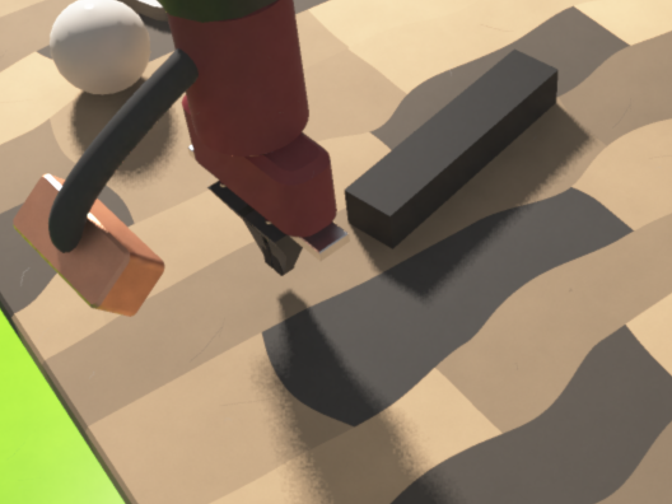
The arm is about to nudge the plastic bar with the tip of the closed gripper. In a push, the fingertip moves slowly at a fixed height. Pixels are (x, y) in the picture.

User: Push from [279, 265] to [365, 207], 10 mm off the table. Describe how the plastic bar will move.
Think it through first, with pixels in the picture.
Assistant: In the picture, it goes mostly right.
The center of mass is at [457, 143].
The push's line passes through the center of mass.
Pushing right, through the center of mass, slides it with almost no turn.
Answer: It slides along with almost no turn.
